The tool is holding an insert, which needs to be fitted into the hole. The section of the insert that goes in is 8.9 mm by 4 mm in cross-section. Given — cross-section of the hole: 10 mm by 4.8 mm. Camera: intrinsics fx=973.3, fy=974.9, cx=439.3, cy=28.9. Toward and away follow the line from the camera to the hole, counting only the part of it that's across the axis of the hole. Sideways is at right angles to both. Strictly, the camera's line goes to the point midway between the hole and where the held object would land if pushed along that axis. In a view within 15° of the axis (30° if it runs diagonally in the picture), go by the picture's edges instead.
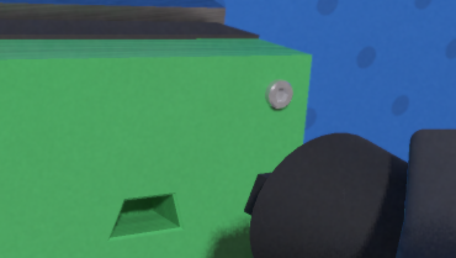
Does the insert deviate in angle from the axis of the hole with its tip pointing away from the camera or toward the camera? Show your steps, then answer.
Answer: If it were straight, the insert would be seen about 39° from end-on
It's seen about 43° from end-on
Its back end leans 43 - 39 = 4° away from the camera, so its tip points toward the camera
So: toward
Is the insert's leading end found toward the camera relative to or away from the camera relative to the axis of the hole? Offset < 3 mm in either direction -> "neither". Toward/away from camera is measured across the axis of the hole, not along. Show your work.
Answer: Tip at (277,187), hole at (148,215)
Gap along the axis ≈ 28.2 mm
Pushed straight in, it lands at (154,128)
Its miss has a component of 41.1 px toward the camera
Scale that way ≈ 6.56 px/mm
Offset = 41.1 / 6.56 = 6.3 mm
So: toward
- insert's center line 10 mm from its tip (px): (338,216)
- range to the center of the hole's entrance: 13.6 cm
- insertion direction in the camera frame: [-0.69, -0.16, 0.71]
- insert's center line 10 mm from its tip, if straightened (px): (332,214)
